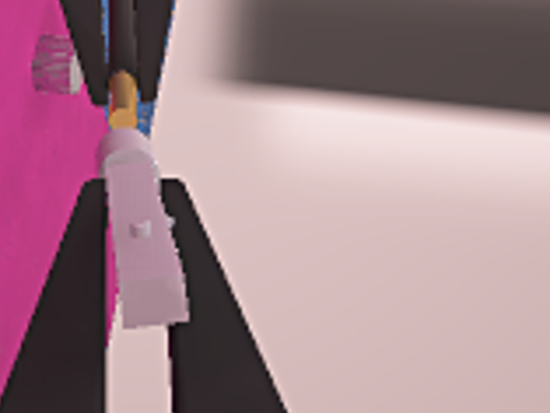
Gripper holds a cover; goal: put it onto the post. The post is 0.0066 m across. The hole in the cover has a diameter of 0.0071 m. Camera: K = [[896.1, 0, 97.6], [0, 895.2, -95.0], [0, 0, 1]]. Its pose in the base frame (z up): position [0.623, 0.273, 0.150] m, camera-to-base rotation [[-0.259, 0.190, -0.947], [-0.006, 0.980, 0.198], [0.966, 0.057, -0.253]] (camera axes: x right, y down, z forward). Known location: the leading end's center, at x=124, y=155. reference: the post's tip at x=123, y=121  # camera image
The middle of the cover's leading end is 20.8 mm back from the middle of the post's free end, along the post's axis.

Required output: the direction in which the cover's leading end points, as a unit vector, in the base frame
[-0.94, 0.20, -0.28]
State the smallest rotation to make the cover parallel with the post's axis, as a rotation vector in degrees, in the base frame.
[-3, 3, 11]
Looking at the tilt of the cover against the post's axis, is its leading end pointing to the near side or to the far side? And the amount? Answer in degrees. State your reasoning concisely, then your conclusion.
If it were straight, the cover would be seen about 27° from end-on
It's seen about 16° from end-on
Its tail end leans 27 - 16 = 11° to the near side, so its leading end points to the far side
So: far side, 11 degrees
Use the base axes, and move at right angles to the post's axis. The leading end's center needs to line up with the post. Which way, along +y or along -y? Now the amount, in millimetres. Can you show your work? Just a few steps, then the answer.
Move right ≈ -0.1 mm, along [-0.24, -0.03, 0.97]
Move to the far side ≈ 2.1 mm, along [-0.01, 1.00, 0.03]
y: -0.1 × -0.03 + 2.1 × 1.0 = 2.1 mm
So: +y, 2.1 mm
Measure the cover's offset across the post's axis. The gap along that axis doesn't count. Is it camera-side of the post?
Yes.
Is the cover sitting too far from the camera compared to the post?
No
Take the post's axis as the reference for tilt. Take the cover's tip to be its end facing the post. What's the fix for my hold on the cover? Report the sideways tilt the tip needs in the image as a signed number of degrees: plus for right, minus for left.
3°
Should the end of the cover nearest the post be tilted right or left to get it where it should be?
right
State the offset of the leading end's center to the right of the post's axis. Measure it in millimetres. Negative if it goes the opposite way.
+0.1
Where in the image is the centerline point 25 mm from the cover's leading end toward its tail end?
x=131, y=194
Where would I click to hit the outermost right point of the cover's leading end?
x=153, y=155
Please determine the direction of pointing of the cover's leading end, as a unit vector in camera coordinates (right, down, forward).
[-0.03, 0.00, 1.00]
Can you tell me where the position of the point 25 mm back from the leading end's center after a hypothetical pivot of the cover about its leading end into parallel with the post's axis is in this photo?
x=125, y=221
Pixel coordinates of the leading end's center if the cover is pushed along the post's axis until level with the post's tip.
x=123, y=113
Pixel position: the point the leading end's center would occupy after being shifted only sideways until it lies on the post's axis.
x=124, y=165
